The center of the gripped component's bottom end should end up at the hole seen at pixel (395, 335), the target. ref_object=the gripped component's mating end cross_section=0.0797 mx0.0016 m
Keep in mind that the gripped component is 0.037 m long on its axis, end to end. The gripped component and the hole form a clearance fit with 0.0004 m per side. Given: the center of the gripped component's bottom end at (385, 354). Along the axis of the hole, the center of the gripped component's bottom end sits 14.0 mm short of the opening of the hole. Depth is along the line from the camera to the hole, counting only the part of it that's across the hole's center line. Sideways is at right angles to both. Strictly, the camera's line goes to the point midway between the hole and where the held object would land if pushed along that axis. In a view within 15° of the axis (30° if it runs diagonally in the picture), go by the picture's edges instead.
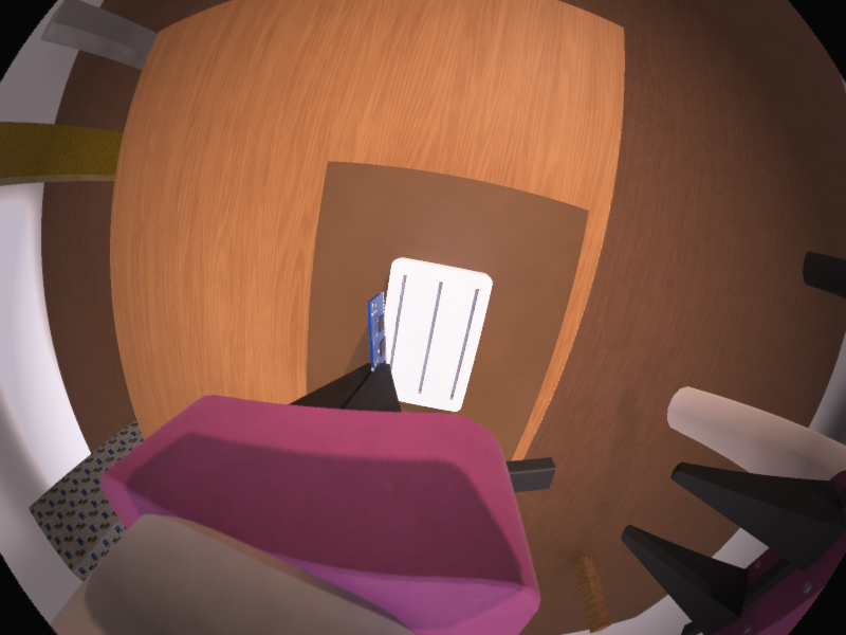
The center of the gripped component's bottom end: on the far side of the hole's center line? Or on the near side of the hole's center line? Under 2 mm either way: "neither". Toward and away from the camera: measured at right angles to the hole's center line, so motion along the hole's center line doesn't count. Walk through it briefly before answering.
Leading end at (385, 354), hole at (395, 335)
Gap along the axis ≈ 14.0 mm
Pushed straight in, it lands at (389, 346)
Its miss has a component of 12.7 px to the far side
Scale that way ≈ 1.39 px/mm
Offset = 12.7 / 1.39 = 9.1 mm
Answer: far side

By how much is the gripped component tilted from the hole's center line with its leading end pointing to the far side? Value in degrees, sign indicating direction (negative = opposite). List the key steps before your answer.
If it were straight, the gripped component would be seen about 26° from end-on
It's seen about 23° from end-on
Its back end leans 26 - 23 = 3° to the near side, so its leading end points to the far side
Answer: 3

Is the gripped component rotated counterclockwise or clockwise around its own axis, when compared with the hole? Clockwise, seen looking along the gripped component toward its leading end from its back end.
counterclockwise

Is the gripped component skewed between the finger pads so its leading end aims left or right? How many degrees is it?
0 degrees
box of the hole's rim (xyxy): [386, 276, 406, 386]
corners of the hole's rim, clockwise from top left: (403, 276), (406, 277), (389, 386), (386, 386)
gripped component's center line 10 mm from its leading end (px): (382, 360)
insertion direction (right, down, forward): [0.09, -0.27, 0.96]
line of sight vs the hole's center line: 22 degrees
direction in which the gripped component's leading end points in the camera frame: [0.05, -0.23, 0.97]
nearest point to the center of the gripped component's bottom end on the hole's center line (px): (391, 342)
